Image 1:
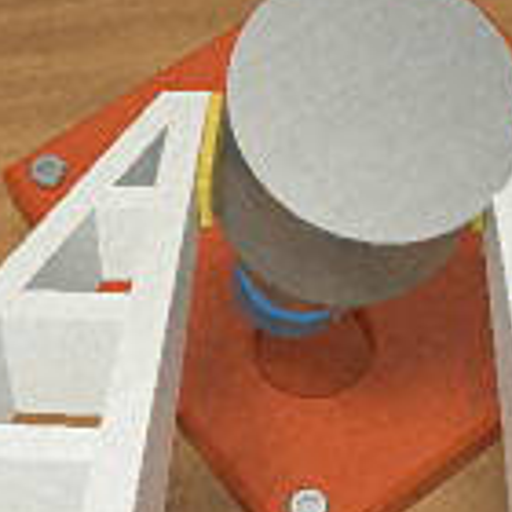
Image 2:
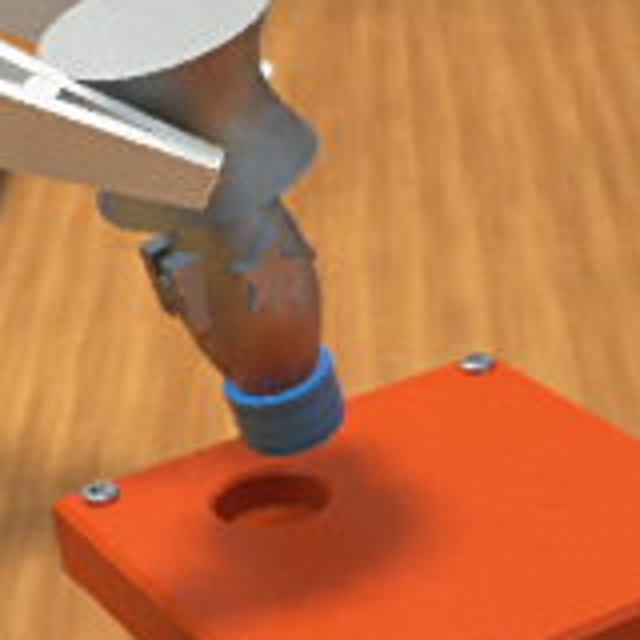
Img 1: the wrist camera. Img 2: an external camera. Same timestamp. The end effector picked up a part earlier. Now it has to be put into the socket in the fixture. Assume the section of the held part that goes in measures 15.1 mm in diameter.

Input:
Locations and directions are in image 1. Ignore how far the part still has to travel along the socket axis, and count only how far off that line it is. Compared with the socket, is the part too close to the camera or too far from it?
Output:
Too far

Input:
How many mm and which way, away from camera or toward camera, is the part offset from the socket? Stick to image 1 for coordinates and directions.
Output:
4 mm away from the camera.

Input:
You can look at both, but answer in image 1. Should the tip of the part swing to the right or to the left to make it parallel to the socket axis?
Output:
right

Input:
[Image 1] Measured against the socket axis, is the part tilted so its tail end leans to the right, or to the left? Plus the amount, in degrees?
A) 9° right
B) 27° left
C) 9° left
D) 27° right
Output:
A

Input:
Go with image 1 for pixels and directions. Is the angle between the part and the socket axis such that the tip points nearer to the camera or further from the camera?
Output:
further

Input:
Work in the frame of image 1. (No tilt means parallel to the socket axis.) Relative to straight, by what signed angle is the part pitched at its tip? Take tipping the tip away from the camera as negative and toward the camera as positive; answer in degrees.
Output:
-9°

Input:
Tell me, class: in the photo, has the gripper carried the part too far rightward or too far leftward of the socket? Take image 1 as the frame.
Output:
It has carried it too far leftward.

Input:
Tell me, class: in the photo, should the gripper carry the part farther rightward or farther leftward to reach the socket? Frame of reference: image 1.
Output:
It should carry it farther rightward.
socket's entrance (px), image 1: (312, 339)
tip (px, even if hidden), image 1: (288, 284)
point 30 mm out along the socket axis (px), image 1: (309, 239)
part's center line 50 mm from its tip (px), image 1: (358, 140)
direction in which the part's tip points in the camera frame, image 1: [-0.17, 0.39, 0.91]
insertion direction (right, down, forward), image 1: [0.00, 0.52, 0.85]
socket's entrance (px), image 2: (271, 495)
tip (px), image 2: (294, 423)
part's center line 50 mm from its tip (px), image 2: (181, 98)
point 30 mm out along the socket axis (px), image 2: (244, 294)
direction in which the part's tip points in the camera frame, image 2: [0.23, 0.74, 0.64]
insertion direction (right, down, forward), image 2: [0.08, 0.85, 0.52]
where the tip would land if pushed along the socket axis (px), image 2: (301, 484)
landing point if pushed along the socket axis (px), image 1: (289, 313)

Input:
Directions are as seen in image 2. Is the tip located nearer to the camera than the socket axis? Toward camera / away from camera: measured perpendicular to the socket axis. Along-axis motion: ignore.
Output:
no

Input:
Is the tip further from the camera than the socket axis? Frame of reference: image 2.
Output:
yes

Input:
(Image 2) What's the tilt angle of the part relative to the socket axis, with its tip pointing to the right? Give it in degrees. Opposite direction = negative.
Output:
10

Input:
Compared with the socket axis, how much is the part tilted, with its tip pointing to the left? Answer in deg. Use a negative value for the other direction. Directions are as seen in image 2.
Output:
-10
